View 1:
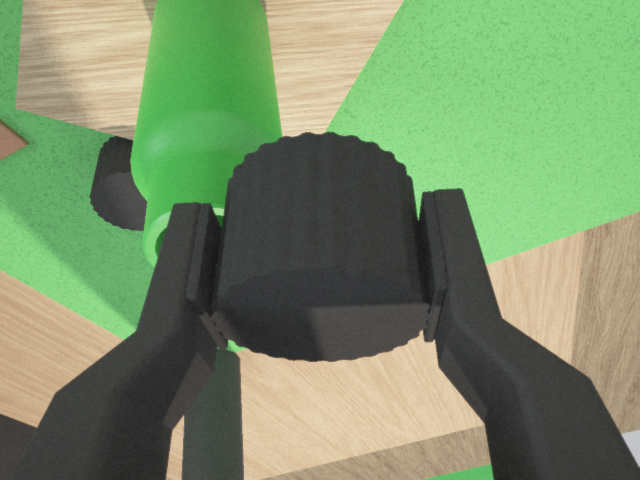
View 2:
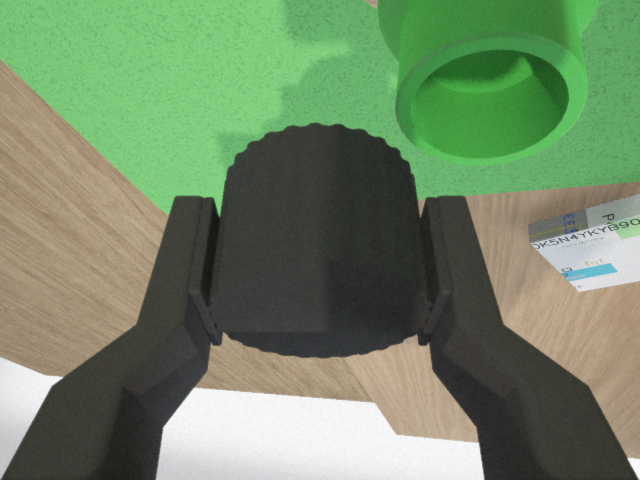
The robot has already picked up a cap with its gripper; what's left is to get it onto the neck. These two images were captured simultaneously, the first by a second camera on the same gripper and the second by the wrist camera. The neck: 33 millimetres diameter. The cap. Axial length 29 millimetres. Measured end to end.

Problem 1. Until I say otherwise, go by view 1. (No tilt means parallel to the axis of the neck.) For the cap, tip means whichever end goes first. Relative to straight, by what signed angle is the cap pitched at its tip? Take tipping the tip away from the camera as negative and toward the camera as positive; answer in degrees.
+6°
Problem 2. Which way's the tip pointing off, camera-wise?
Toward the camera.
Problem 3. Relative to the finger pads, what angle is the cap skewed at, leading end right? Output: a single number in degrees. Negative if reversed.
0
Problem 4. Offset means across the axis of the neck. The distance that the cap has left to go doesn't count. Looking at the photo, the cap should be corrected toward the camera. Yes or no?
No
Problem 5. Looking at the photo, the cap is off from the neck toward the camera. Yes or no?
Yes
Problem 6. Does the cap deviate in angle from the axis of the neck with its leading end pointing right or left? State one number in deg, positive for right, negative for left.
+7
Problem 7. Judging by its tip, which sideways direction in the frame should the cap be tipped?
Left
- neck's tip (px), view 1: [210, 250]
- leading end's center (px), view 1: [320, 199]
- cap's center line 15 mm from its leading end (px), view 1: [320, 258]
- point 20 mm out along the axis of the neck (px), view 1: [209, 317]
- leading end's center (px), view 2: [319, 193]
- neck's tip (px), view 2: [486, 110]
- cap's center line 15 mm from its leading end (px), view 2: [319, 252]
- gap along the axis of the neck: 8.0 mm
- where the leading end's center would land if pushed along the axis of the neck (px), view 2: [324, 164]
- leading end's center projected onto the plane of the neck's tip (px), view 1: [315, 174]
